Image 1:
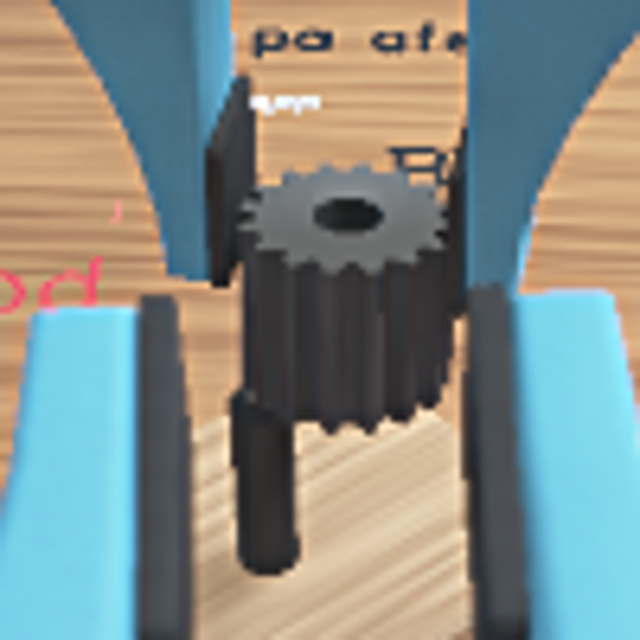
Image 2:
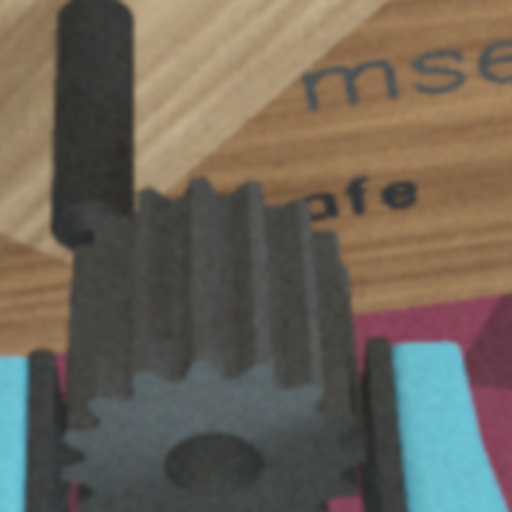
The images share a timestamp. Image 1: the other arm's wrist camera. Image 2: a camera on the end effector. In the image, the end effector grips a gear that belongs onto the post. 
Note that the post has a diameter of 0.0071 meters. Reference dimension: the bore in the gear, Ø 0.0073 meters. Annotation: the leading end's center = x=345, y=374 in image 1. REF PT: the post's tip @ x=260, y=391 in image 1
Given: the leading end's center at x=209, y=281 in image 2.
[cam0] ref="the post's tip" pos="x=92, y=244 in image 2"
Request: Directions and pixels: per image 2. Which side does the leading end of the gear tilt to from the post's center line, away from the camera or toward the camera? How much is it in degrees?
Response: away, 9 deg
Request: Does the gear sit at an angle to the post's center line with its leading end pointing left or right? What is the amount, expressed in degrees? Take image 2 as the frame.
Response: right, 1 deg
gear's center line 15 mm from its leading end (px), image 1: x=347, y=252
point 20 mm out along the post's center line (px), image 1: x=252, y=248
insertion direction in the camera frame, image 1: [0.02, 0.73, 0.68]
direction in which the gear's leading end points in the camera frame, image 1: [-0.01, 0.83, 0.55]
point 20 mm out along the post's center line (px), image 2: x=89, y=454
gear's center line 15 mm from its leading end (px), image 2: x=212, y=421
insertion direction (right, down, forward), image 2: [-0.03, -0.84, 0.54]
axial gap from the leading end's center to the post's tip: 4.1 mm
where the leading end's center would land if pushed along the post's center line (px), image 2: x=208, y=240
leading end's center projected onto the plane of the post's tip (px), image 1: x=346, y=403
